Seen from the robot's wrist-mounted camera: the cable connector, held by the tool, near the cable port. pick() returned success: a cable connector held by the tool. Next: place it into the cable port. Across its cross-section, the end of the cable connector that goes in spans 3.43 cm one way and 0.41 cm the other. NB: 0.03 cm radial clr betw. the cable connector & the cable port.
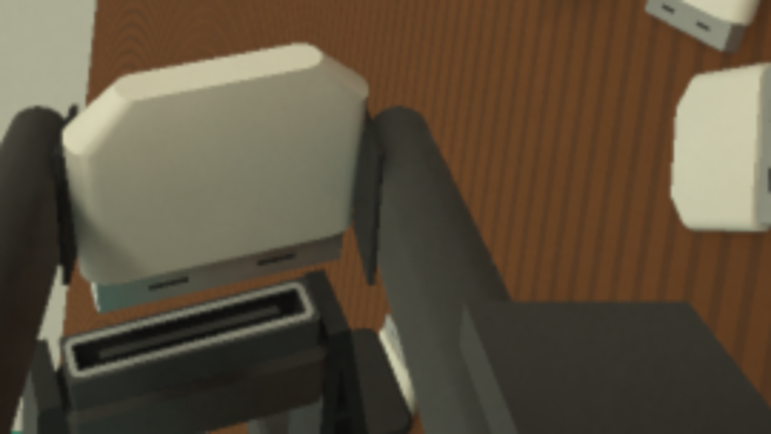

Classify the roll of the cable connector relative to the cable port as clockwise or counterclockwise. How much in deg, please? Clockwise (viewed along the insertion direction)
0 deg
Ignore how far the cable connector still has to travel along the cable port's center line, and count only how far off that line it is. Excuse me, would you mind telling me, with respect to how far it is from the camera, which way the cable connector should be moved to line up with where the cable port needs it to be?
Farther from the camera
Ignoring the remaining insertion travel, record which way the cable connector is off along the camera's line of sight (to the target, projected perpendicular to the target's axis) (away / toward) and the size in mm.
Toward, 1.3 mm
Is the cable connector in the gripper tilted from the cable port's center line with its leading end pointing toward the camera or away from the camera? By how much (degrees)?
toward, 5 deg
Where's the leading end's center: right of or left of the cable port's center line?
right
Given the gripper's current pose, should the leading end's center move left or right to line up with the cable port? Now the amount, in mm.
left, 4.4 mm
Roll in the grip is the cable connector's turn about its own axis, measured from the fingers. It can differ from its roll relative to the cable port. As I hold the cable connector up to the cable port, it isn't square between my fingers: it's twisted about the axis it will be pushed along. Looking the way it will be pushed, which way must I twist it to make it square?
Clockwise
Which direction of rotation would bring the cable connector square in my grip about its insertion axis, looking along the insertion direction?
Clockwise
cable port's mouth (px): [190, 328]
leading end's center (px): [218, 275]
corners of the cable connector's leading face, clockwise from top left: [92, 292], [330, 238], [340, 260], [98, 315]
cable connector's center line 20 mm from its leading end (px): [218, 171]
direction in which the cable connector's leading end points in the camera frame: [0.00, 0.71, 0.70]
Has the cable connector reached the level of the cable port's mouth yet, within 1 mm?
no
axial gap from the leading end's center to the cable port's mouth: 14.9 mm
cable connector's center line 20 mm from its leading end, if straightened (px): [215, 181]
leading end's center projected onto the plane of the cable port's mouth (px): [219, 334]
